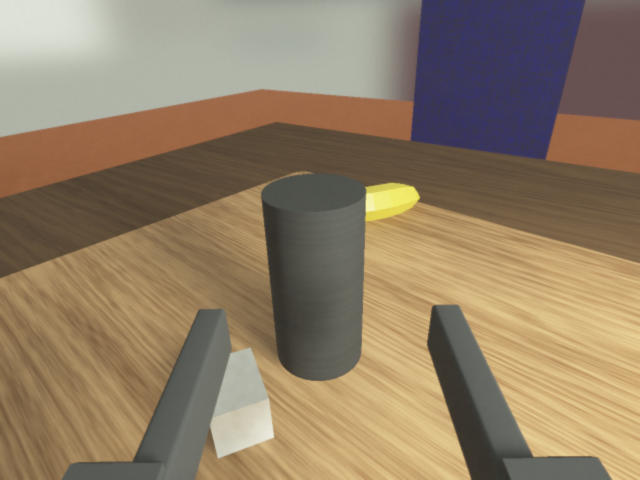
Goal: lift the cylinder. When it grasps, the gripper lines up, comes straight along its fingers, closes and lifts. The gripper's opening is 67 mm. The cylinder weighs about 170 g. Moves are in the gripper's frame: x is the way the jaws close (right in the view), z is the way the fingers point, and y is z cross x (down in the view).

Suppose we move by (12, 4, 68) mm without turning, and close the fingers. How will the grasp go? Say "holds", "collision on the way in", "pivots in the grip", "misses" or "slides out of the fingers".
collision on the way in

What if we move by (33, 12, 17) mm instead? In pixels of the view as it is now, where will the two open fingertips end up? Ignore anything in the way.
(328, 321) and (502, 318)

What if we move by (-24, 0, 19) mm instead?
(177, 296) and (353, 293)

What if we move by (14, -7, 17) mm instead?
(275, 282) and (459, 279)

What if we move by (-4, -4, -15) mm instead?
(203, 350) and (428, 347)

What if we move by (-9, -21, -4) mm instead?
(188, 286) and (409, 281)

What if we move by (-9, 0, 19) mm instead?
(215, 296) and (392, 292)

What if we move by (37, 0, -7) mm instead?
(340, 343) and (552, 339)
